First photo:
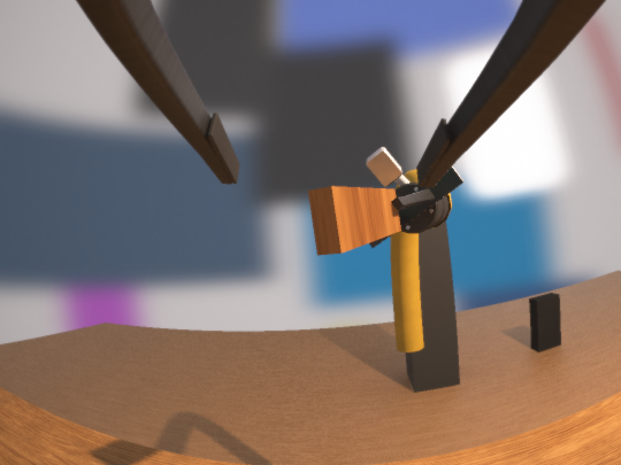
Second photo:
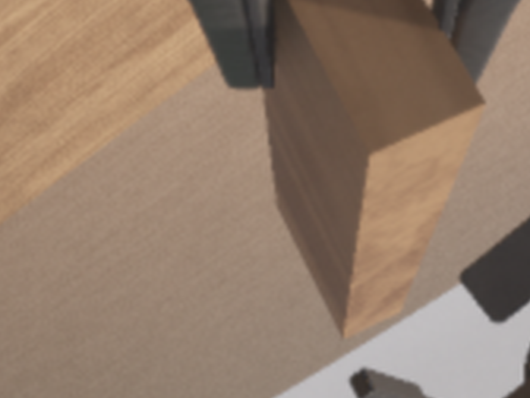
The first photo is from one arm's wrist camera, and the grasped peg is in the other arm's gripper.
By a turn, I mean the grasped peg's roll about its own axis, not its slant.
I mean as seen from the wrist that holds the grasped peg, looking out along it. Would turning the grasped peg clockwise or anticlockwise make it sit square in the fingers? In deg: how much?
Clockwise, 27°
